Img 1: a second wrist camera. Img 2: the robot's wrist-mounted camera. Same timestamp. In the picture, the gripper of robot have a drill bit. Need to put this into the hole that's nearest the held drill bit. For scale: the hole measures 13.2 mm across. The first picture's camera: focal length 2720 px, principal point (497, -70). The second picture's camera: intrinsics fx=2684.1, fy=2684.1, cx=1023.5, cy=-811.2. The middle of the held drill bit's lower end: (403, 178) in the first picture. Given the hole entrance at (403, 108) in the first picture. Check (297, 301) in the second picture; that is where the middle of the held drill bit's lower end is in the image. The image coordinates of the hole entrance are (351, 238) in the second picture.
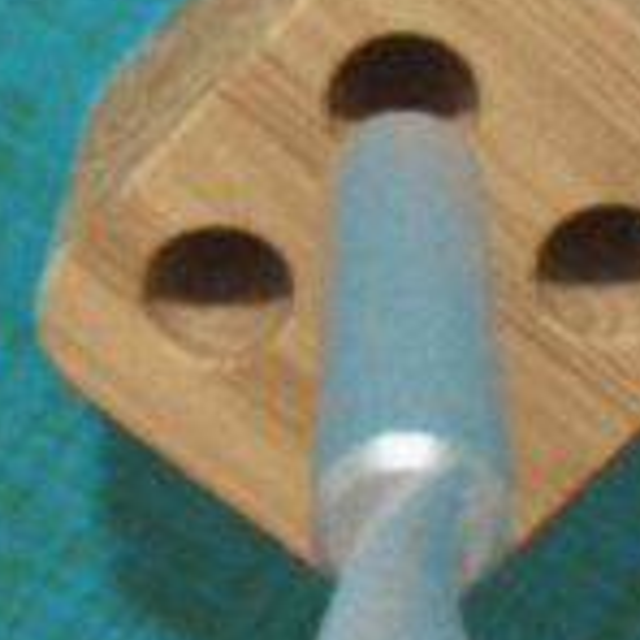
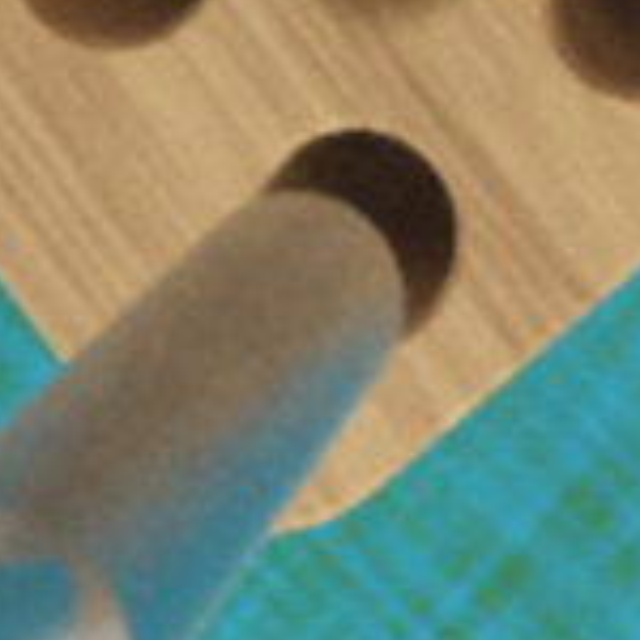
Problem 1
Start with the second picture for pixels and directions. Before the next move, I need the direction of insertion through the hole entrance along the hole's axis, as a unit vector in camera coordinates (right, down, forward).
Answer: [-0.01, 0.11, 0.99]

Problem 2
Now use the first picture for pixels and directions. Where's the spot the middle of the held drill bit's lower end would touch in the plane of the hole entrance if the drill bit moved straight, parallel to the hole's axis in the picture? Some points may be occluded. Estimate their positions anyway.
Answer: (402, 108)

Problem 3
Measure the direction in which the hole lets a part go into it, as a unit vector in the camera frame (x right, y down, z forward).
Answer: [-0.04, -0.36, 0.93]

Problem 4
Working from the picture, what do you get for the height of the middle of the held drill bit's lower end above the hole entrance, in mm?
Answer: 13 mm

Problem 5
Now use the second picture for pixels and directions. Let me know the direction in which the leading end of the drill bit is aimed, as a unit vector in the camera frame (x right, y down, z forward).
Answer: [0.00, 0.11, 0.99]

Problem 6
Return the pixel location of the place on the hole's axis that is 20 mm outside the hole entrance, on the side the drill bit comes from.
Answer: (264, 338)

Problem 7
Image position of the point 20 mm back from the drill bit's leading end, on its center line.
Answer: (192, 421)

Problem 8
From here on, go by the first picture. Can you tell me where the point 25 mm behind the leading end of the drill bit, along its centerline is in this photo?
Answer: (406, 333)

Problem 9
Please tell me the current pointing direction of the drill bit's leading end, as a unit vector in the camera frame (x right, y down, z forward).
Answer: [-0.04, -0.36, 0.93]

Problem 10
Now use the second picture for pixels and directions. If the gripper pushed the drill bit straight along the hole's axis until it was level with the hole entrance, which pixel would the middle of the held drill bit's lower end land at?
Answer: (352, 237)

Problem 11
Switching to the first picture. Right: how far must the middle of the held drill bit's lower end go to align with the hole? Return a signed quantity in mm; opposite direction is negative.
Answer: 0
